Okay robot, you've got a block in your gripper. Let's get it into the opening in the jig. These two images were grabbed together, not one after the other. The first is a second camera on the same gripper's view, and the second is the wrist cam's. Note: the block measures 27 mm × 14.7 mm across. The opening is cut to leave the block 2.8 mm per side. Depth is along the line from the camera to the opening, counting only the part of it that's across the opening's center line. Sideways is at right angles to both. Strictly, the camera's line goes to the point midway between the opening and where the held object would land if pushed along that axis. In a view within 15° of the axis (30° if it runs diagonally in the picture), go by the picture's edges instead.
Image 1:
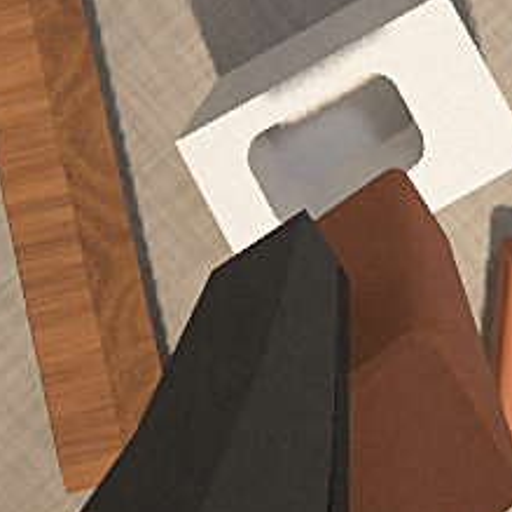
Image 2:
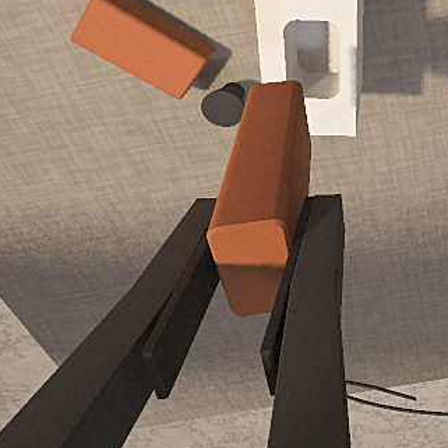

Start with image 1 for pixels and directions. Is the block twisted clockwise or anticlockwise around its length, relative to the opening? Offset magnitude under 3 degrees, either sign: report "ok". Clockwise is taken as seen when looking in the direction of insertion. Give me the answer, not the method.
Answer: anticlockwise
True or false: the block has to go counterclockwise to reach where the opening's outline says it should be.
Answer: False.
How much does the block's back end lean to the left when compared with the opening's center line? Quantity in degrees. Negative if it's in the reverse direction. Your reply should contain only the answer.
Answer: 1
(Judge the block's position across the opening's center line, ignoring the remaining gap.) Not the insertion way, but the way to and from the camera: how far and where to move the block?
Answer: 2.1 mm closer to the camera
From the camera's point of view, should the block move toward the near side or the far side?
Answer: Toward the near side.
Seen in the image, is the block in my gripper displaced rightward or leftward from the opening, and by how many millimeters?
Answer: Rightward, 3.0 mm
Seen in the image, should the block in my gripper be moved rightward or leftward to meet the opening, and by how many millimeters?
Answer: Leftward, 3.0 mm
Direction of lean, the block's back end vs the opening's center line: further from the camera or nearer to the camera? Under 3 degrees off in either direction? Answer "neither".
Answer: nearer
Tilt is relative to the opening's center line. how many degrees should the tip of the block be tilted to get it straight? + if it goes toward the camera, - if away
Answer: +7°
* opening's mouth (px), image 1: [335, 150]
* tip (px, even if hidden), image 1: [350, 258]
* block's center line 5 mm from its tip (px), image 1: [349, 272]
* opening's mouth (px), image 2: [312, 61]
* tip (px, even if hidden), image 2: [282, 118]
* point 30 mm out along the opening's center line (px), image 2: [297, 103]
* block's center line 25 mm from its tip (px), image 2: [272, 178]
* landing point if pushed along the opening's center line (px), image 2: [303, 64]
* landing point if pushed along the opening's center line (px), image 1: [350, 162]
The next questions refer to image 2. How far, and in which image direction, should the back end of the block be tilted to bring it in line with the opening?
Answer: 7° to the left
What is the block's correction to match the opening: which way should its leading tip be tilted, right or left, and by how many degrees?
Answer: Right, 7 degrees
